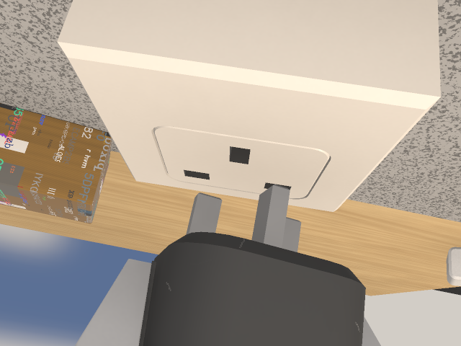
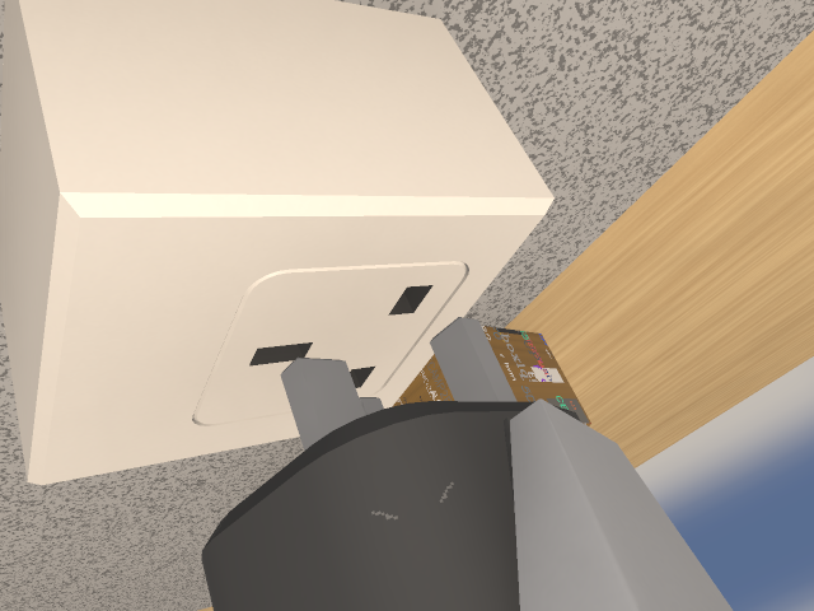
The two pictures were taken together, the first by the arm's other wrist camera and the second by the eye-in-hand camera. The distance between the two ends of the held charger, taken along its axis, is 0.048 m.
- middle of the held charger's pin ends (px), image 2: (354, 366)
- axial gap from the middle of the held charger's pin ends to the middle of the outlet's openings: 7 mm
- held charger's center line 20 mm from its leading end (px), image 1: (247, 283)
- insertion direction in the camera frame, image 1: [0.16, -0.92, 0.36]
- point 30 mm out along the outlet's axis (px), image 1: (218, 291)
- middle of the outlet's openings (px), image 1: (238, 167)
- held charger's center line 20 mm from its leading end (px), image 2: (406, 503)
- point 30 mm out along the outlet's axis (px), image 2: (402, 539)

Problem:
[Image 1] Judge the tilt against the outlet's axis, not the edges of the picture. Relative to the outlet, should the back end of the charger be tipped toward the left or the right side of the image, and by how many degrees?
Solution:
Toward the right side, 2 degrees

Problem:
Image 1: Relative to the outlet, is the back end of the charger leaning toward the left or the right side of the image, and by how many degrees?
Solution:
Toward the left side, 2 degrees
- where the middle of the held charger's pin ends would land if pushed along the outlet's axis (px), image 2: (336, 322)
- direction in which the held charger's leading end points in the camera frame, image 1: [0.19, -0.91, 0.37]
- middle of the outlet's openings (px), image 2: (327, 348)
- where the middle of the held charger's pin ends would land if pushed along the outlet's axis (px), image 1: (266, 170)
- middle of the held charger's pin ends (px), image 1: (262, 199)

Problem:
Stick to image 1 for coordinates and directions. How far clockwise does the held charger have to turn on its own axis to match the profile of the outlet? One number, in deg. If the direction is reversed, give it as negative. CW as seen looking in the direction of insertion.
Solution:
-16

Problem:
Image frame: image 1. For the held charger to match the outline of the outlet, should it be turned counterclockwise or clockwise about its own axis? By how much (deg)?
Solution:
16 deg counterclockwise

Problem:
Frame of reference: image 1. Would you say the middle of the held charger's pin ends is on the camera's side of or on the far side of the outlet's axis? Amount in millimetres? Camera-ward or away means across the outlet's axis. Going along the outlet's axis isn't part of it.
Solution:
1 mm to the camera's side

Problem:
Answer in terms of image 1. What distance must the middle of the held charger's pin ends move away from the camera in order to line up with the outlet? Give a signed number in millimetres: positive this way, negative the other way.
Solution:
1

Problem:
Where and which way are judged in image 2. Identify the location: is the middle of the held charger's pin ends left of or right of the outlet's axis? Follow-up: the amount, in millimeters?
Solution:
3 mm right

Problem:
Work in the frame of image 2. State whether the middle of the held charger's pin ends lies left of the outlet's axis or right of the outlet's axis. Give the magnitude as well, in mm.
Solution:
3 mm right
